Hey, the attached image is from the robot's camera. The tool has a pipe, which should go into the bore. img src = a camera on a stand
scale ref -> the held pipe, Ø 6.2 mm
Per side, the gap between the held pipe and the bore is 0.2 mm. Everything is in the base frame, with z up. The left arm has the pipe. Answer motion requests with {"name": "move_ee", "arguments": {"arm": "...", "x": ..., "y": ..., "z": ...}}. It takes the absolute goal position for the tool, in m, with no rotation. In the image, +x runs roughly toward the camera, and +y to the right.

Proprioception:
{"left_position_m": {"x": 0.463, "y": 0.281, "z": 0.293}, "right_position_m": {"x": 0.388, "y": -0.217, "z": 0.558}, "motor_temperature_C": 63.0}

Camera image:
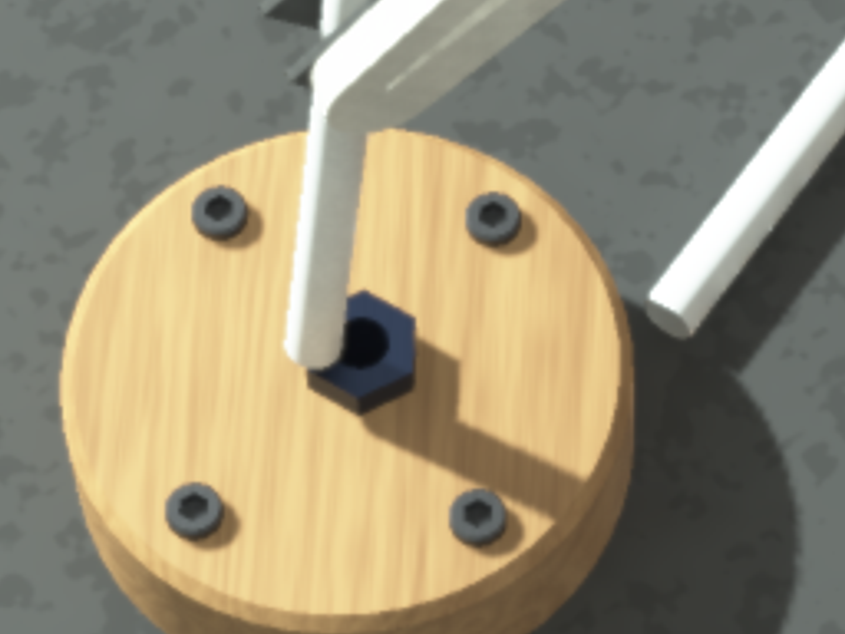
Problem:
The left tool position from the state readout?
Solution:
{"x": 0.463, "y": 0.281, "z": 0.293}
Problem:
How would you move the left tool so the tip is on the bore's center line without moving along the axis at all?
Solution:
{"name": "move_ee", "arguments": {"arm": "left", "x": 0.462, "y": 0.286, "z": 0.293}}
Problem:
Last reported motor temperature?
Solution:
63.0 C
